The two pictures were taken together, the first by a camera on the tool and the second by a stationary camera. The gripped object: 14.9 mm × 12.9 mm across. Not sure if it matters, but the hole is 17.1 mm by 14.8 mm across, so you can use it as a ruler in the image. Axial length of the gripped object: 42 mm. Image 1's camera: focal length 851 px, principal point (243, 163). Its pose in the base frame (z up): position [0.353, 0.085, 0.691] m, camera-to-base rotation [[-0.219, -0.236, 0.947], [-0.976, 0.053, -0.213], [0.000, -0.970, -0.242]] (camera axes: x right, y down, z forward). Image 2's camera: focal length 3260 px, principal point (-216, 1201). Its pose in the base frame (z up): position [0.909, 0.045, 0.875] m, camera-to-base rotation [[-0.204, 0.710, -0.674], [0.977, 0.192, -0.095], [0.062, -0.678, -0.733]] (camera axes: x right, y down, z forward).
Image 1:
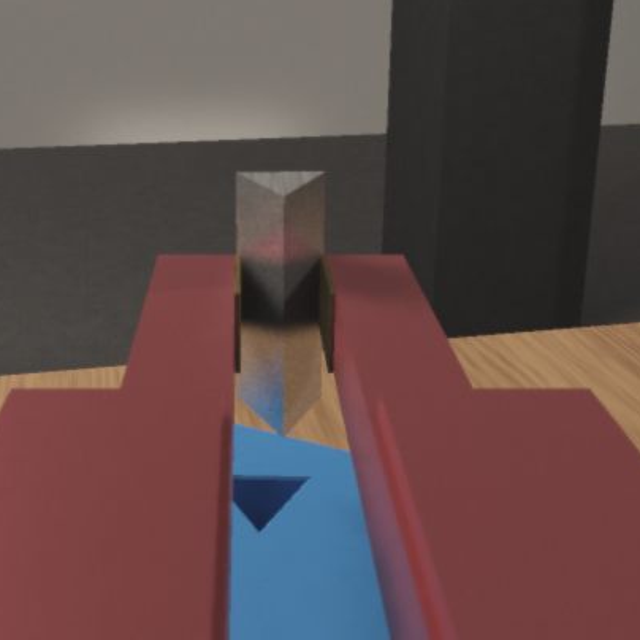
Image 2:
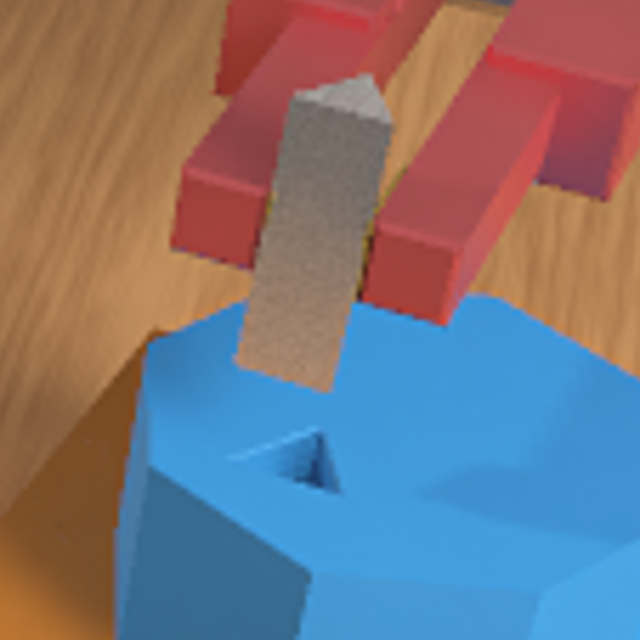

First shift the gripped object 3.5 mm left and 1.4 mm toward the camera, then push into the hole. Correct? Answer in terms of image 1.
Not yet. Swing the gripped object's top 2° away from the camera, pivoting on its tip. Twist it 2° clockwise, as seen from its top. Then make that move, and slide it straight in.
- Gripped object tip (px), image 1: (280, 409)
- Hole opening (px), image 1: (260, 493)
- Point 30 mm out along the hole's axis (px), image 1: (261, 339)
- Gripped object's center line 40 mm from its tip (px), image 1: (281, 193)
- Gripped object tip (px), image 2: (291, 366)
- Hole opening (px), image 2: (297, 460)
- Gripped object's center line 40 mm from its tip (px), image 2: (348, 113)
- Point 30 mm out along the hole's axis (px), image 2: (334, 284)
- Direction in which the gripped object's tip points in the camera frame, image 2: [-0.09, 0.70, 0.71]
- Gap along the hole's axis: 15.9 mm
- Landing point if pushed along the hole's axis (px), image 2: (272, 457)
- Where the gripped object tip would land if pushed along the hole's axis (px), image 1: (280, 489)
